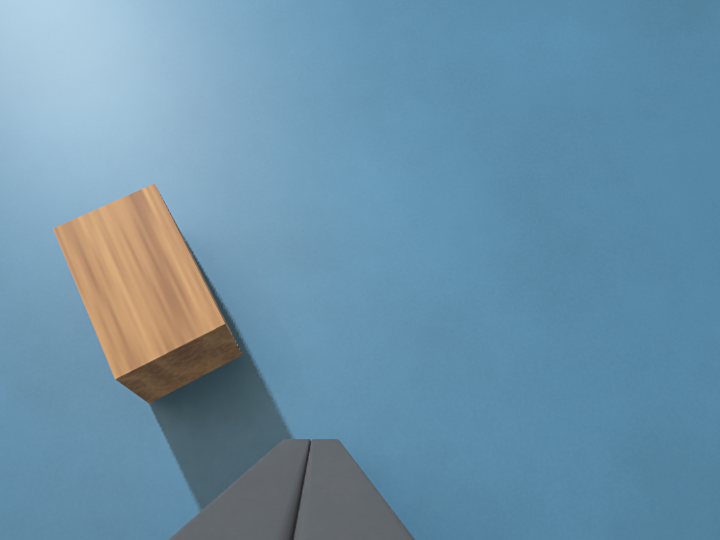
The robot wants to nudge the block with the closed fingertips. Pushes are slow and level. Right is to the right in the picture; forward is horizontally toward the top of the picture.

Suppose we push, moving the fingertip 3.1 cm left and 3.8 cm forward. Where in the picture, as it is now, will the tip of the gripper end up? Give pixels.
(198, 295)

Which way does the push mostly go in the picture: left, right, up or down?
up

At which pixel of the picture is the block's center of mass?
(151, 294)

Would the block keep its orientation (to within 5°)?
No

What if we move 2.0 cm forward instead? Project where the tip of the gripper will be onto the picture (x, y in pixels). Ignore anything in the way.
(313, 361)

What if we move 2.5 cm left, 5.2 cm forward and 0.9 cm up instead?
(217, 230)

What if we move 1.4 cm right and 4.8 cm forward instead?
(368, 260)
